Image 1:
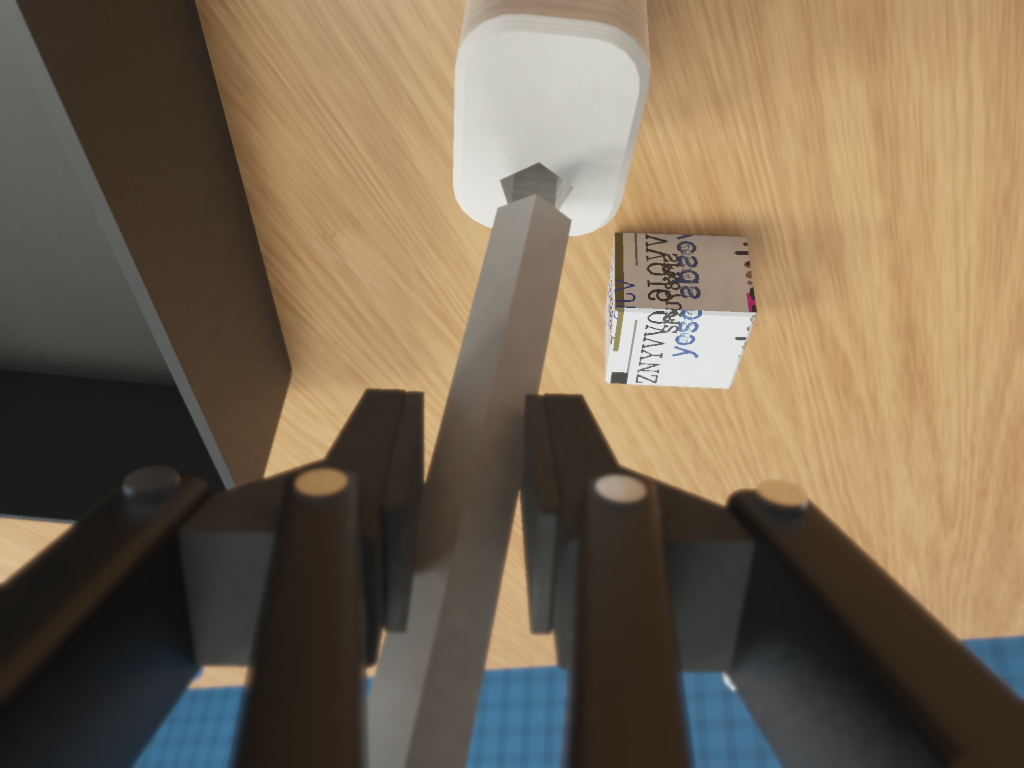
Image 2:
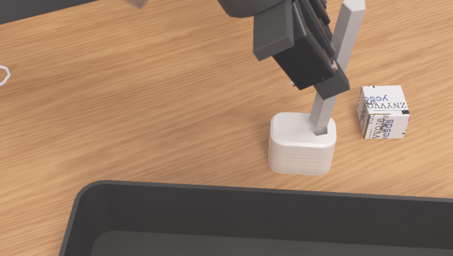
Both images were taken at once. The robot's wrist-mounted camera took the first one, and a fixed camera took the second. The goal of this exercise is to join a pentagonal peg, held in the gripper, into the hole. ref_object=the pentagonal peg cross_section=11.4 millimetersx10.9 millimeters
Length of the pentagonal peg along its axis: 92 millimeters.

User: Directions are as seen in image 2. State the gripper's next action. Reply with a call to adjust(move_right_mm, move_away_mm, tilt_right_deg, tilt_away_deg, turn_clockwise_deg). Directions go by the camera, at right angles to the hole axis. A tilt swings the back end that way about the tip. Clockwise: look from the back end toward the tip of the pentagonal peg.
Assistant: adjust(0.9, 0.0, -5, 6, 1)
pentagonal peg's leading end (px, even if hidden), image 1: [534, 220]
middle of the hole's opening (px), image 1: [535, 192]
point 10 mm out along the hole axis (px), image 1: [532, 237]
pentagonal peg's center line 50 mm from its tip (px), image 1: [465, 521]
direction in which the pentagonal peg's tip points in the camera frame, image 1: [0.18, -0.83, 0.52]
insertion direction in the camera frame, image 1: [0.07, -0.81, 0.58]
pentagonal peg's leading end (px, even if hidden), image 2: [318, 120]
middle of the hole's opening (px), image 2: [319, 128]
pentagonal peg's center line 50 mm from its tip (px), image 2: [336, 62]
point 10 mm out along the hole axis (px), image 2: [321, 117]
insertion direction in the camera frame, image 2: [-0.01, 0.68, 0.73]
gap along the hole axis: 7.1 mm
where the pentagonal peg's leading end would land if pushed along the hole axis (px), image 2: [317, 128]
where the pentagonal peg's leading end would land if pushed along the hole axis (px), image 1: [536, 188]
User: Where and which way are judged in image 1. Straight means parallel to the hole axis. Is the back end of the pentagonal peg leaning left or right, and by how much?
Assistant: Left, 6°
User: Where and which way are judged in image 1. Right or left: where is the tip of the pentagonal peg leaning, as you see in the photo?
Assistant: right
